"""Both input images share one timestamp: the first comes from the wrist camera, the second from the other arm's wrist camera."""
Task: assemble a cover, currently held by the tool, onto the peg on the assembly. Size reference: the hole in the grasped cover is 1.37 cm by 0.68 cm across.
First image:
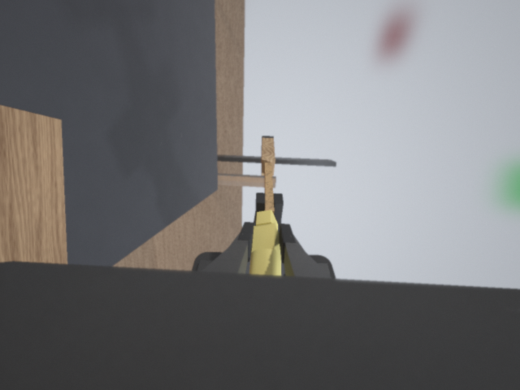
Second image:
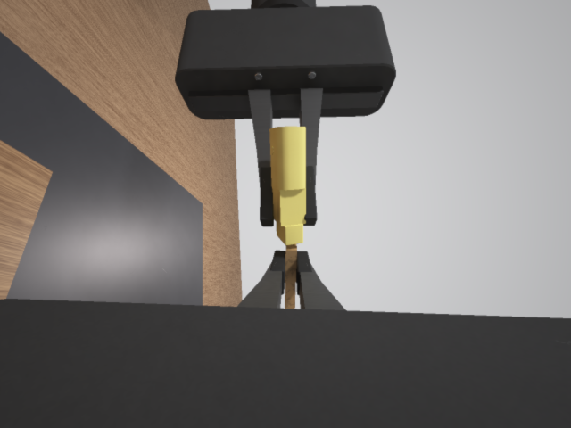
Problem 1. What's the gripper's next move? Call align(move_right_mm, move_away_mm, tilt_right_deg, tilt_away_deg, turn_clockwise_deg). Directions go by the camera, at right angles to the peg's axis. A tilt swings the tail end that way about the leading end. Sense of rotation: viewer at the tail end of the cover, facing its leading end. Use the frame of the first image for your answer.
align(1.2, 2.2, 2, -1, 20)

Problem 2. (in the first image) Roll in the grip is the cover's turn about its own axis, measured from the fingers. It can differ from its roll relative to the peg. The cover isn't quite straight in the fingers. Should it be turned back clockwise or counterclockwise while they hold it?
It should be turned back clockwise, 18 degrees.

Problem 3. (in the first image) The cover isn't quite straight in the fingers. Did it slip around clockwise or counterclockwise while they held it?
It slipped around counterclockwise, 18 degrees.
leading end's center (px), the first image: (267, 218)
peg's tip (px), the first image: (269, 217)
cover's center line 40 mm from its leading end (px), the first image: (265, 272)
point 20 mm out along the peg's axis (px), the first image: (269, 240)
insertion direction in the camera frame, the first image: [0.01, -0.70, 0.72]
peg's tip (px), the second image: (291, 245)
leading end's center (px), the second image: (289, 238)
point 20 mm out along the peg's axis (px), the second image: (292, 211)
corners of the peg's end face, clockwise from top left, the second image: (286, 241), (296, 241), (297, 250), (285, 249)
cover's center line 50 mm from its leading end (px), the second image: (287, 149)
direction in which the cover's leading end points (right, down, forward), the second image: [0.02, 0.96, 0.27]
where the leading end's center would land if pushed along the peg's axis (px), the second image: (289, 244)
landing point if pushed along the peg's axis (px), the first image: (267, 215)

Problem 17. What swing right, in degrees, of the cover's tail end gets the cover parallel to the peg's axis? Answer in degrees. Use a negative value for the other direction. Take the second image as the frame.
2

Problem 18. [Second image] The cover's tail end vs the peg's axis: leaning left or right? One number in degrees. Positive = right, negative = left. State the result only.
-2
